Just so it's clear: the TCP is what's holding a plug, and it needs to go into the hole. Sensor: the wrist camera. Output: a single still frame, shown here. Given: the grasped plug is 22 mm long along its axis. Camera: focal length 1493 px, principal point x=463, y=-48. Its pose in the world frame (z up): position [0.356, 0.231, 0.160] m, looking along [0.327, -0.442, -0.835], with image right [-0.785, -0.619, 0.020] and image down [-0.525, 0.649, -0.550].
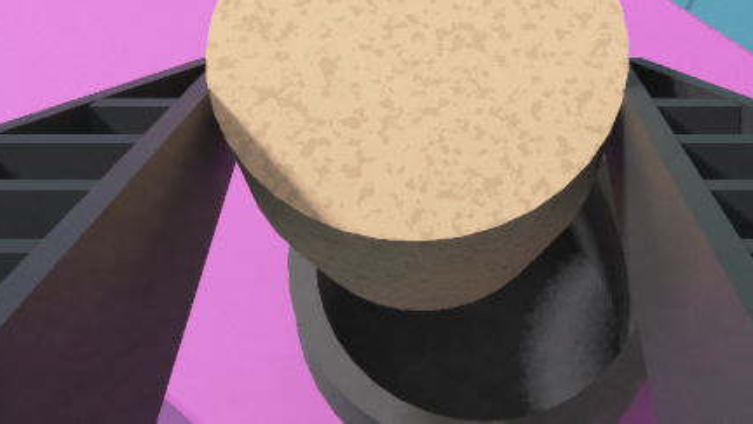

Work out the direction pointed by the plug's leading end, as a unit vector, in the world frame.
[-0.03, 0.00, -1.00]
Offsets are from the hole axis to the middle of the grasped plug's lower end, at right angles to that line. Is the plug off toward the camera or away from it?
away
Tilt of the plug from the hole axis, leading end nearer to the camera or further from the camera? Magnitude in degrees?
nearer, 1°
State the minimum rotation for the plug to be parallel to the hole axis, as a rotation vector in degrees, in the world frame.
[0, -1, 0]
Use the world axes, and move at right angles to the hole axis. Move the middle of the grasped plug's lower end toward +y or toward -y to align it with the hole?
-y
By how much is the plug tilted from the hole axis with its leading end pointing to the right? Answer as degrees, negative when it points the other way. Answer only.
1
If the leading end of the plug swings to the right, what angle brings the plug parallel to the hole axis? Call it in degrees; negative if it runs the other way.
-1
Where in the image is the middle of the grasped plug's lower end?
x=424, y=181
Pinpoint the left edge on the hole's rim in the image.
x=316, y=248
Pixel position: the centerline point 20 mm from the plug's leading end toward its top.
x=418, y=60
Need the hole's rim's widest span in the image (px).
331 px
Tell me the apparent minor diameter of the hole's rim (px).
312 px
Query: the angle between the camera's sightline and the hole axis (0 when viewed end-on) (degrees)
22°
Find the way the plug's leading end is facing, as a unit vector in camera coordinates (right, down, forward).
[0.00, 0.56, 0.83]
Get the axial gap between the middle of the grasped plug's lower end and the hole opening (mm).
8.3 mm
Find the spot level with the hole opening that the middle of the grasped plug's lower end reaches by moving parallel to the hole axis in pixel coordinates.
x=424, y=221
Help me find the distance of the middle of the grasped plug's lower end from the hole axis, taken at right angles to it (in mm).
5.8 mm
